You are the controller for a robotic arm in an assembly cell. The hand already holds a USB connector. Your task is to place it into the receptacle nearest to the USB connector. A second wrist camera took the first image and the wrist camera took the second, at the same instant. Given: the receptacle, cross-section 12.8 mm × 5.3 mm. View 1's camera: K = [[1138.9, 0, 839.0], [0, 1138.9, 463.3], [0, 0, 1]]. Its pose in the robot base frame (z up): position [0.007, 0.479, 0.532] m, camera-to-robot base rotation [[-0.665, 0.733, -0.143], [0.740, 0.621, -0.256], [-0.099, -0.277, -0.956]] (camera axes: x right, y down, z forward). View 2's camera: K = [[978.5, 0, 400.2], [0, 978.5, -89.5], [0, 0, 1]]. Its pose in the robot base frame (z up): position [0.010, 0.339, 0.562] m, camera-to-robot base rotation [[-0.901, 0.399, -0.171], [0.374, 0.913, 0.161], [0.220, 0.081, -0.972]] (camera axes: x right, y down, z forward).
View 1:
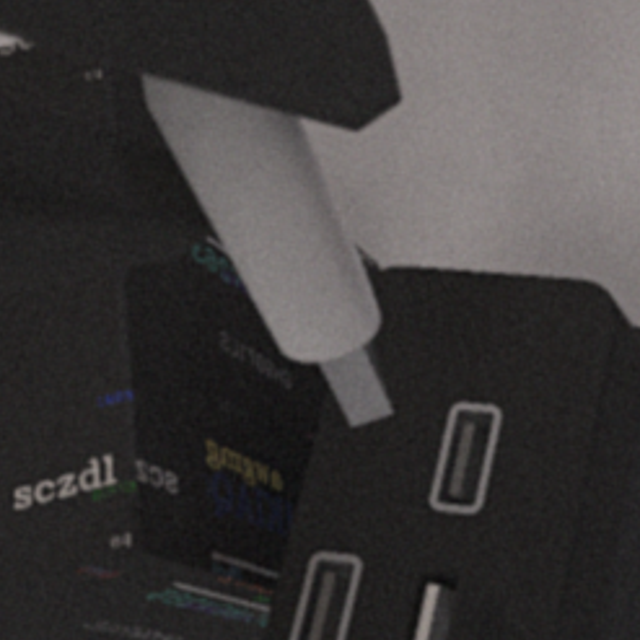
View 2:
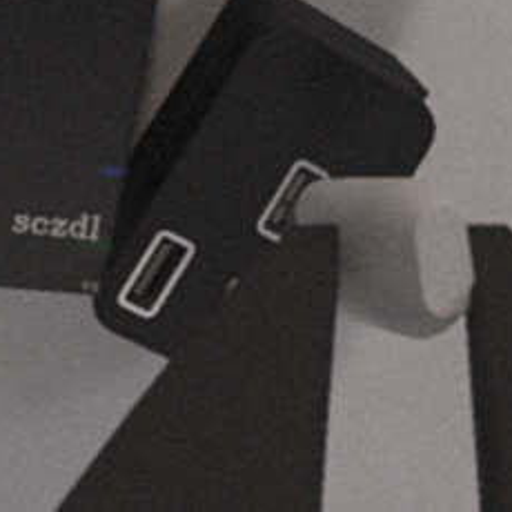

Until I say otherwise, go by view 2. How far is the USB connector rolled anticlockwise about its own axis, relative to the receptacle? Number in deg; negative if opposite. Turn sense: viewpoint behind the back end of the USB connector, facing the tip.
35
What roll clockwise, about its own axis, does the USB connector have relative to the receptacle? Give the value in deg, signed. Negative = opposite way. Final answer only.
-35
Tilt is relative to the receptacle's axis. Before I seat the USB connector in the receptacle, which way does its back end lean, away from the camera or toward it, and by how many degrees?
Toward the camera, by 14 degrees.
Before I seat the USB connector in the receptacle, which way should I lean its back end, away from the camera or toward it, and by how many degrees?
Away from the camera, by 14 degrees.
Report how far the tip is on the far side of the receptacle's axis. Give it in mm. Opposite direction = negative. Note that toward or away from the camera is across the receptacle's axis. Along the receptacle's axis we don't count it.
-3.1
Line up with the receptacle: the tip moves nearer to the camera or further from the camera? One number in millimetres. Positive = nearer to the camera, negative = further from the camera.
-3.1
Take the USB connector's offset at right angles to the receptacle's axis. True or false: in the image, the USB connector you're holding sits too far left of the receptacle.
True
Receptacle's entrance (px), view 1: [466, 457]
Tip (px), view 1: [361, 384]
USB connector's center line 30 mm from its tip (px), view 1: [251, 157]
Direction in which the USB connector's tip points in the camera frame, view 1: [0.00, 0.63, 0.78]
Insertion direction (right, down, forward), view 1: [0.10, 0.28, 0.96]
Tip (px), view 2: [300, 239]
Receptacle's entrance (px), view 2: [293, 202]
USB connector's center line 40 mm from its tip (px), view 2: [422, 257]
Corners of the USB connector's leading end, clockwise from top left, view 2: [281, 201], [309, 196], [318, 278], [290, 284]
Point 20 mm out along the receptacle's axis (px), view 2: [308, 250]
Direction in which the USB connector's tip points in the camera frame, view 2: [-0.44, 0.24, 0.86]
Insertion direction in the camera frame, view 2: [-0.22, -0.08, 0.97]
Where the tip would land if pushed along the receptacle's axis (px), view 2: [284, 187]
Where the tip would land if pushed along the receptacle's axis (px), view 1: [448, 443]
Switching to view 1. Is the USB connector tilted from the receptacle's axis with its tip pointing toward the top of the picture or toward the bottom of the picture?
Down
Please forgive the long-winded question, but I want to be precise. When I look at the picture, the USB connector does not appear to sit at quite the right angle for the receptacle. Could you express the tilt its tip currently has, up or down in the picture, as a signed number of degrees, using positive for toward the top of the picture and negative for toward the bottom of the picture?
-23°
